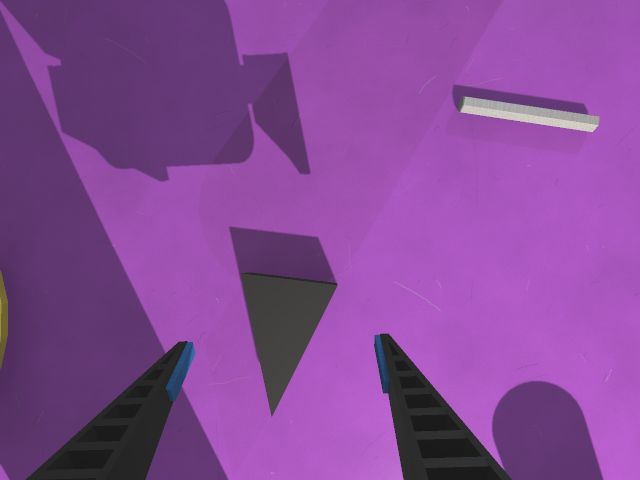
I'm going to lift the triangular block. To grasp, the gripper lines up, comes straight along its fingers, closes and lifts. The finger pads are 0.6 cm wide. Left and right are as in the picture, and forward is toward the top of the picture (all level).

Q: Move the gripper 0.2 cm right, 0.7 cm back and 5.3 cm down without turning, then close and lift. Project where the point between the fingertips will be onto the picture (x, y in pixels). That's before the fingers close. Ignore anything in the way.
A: [299, 335]

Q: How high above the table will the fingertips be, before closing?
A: 1.3 cm

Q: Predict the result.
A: It's held firmly, and lifts cleanly.

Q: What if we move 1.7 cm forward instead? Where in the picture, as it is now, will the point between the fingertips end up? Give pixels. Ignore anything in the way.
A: [284, 299]

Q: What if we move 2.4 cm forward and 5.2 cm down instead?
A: [296, 275]
